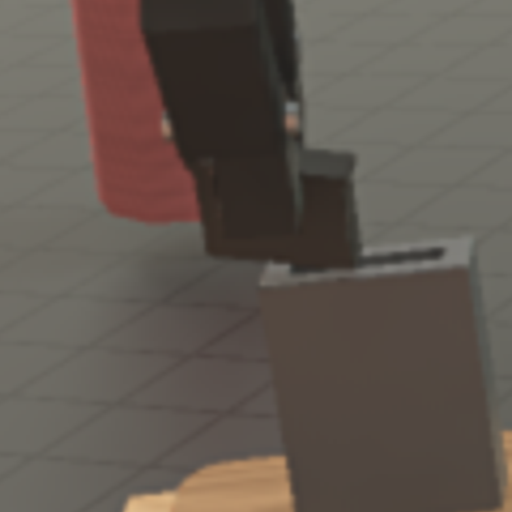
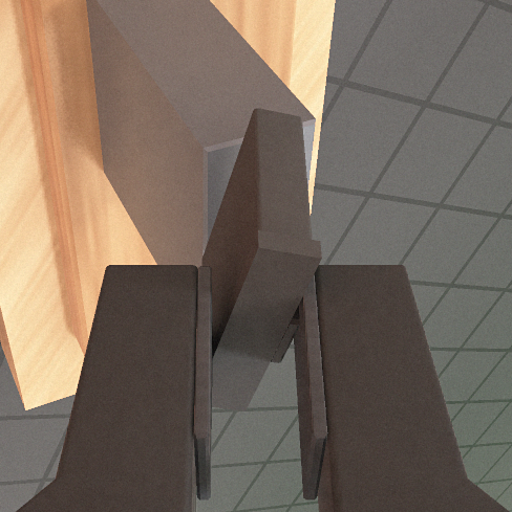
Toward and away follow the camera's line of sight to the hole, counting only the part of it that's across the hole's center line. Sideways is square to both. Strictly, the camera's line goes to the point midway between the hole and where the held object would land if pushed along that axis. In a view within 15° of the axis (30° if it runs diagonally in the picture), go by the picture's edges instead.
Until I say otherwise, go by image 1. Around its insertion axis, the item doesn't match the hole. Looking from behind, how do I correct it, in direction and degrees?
Counter-clockwise by 12°
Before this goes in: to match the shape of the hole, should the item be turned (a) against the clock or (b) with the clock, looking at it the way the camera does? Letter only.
a
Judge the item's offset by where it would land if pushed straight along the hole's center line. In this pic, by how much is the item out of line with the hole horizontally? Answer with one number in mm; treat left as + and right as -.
+12 mm
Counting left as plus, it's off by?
12 mm
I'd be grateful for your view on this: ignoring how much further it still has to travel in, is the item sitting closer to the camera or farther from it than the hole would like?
closer
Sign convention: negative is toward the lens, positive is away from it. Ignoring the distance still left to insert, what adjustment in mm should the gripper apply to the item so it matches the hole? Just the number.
1
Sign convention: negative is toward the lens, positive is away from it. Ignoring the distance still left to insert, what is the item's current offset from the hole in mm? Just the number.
-1
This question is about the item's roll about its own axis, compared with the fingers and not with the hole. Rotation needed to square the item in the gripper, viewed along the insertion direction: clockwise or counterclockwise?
Counterclockwise
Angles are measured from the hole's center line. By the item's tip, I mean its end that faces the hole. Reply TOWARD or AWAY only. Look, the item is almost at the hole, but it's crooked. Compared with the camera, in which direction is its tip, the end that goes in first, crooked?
AWAY
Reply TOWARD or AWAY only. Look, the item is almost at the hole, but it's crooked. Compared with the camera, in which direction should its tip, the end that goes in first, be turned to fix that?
TOWARD
